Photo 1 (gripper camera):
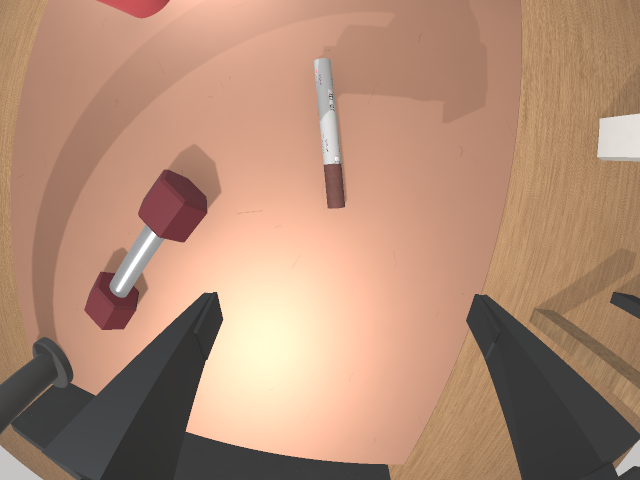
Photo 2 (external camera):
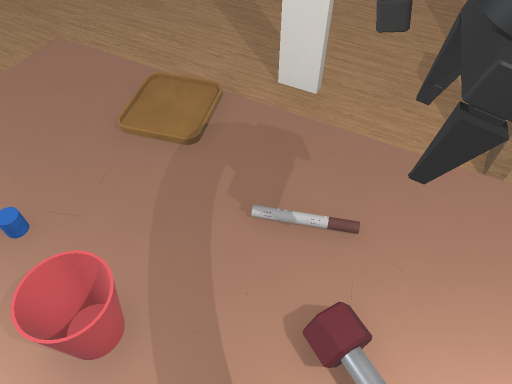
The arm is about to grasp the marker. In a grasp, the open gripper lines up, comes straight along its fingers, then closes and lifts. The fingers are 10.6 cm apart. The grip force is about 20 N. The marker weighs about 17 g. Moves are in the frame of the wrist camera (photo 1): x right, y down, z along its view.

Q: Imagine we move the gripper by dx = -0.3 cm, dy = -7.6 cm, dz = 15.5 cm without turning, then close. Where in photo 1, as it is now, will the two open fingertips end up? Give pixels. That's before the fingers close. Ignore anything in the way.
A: [271, 187] and [386, 189]

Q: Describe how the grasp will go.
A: It's held firmly, and lifts cleanly.
